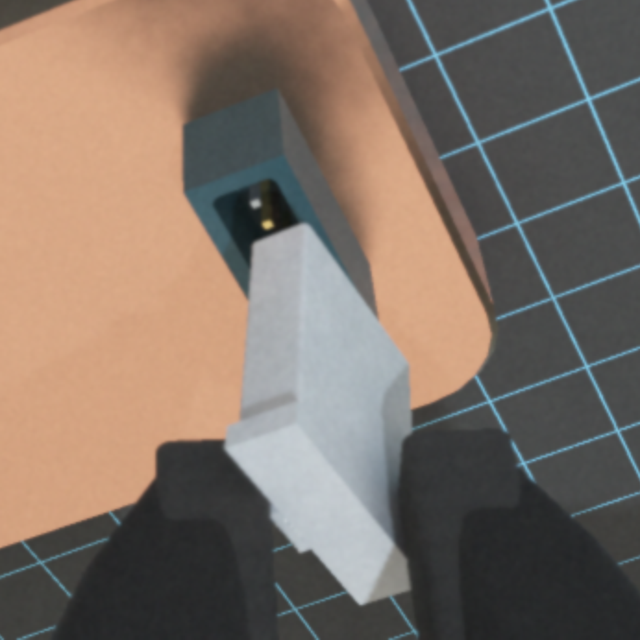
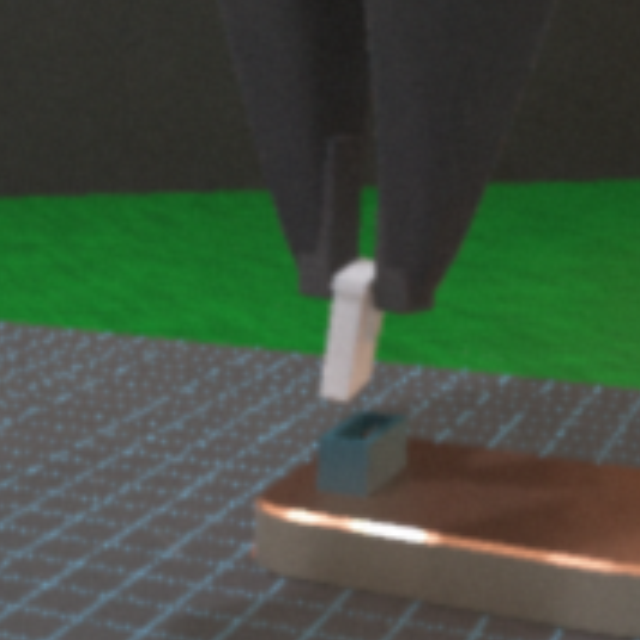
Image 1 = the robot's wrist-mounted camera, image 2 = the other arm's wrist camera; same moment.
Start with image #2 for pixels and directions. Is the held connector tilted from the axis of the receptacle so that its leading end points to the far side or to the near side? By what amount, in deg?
far side, 2°
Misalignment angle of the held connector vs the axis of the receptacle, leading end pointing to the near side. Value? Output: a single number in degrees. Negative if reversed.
-2
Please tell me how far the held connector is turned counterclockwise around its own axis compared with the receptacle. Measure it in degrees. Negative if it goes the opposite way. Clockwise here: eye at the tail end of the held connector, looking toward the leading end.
6
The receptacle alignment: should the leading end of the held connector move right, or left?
right
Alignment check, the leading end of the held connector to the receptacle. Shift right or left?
right
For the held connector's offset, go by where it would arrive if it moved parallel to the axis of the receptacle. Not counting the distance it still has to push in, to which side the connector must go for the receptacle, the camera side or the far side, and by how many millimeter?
To the camera side, 1.1 mm.
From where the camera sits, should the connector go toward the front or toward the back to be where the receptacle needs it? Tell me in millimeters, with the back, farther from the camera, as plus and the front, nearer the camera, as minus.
-1.1 mm
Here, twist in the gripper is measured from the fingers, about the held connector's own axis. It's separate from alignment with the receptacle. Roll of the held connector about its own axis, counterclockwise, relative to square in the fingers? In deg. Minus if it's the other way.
30
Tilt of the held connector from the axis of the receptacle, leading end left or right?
left
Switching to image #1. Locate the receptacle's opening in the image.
(286, 266)
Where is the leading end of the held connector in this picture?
(333, 304)
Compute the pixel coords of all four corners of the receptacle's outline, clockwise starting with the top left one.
(209, 200), (273, 176), (357, 329), (297, 350)
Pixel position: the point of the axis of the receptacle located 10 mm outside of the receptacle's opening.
(293, 348)
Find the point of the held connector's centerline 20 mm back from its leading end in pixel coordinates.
(330, 502)
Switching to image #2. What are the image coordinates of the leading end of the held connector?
(345, 387)
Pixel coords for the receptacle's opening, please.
(364, 426)
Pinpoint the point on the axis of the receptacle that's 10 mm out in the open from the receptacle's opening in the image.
(367, 372)
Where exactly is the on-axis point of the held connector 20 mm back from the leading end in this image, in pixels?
(361, 278)
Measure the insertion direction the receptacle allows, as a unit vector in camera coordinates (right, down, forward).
[0.00, 0.97, 0.24]
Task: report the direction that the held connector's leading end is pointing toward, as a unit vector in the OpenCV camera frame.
[-0.09, 0.95, 0.29]
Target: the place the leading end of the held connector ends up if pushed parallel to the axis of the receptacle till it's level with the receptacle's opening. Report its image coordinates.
(344, 423)
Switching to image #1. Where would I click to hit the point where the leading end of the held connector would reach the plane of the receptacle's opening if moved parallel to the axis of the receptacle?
(326, 251)
